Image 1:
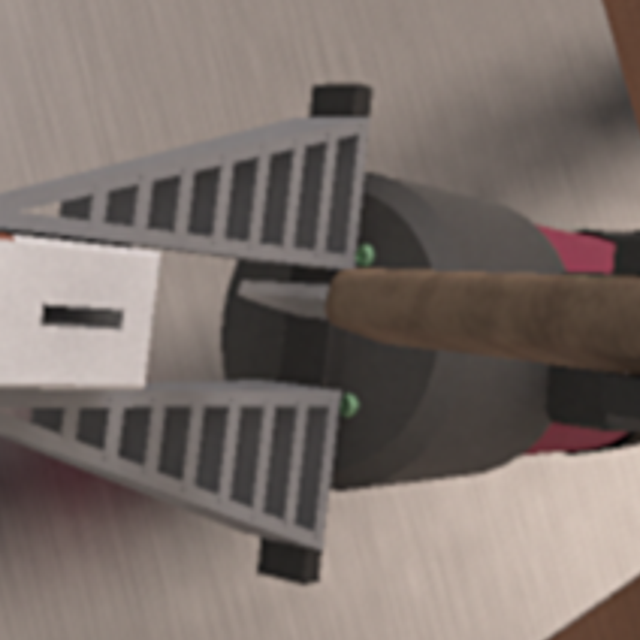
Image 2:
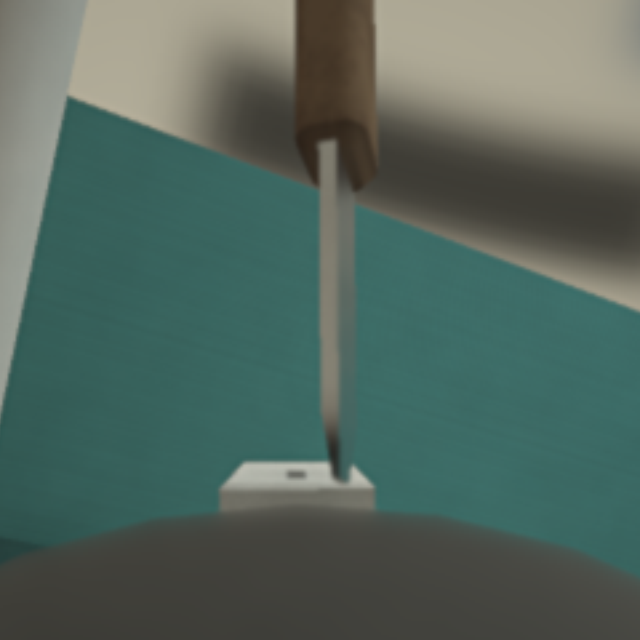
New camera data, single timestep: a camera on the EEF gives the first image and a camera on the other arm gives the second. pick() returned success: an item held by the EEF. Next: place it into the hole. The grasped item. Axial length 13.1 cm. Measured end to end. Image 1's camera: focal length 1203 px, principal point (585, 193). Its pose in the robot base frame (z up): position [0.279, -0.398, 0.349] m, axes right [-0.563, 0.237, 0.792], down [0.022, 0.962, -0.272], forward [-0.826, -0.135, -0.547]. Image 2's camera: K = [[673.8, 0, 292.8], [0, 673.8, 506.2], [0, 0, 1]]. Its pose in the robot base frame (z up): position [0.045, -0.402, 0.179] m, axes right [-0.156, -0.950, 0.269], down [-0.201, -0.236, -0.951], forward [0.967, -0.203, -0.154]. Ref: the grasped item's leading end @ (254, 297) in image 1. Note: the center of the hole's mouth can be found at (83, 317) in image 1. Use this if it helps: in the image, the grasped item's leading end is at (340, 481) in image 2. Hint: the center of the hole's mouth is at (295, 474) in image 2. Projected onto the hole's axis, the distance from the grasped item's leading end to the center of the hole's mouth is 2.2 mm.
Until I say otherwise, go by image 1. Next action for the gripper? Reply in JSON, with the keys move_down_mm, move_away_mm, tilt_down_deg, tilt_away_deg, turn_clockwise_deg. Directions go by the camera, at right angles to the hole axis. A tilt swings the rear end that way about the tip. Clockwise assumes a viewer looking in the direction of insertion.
{"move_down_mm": 6.7, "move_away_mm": -32.2, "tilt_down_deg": 0, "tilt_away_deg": 13, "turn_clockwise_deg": -15}
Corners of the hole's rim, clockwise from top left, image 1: (43, 303), (124, 309), (121, 330), (40, 325)
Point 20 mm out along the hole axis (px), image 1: (151, 326)
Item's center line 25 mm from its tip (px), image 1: (315, 302)
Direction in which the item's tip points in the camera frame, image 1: [-0.63, 0.03, 0.77]
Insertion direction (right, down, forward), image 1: [-0.79, -0.01, 0.61]
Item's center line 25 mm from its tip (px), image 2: (339, 292)
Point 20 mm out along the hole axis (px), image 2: (294, 358)
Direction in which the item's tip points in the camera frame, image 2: [0.00, 1.00, -0.08]
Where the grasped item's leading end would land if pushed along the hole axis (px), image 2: (340, 499)
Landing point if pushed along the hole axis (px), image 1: (246, 296)
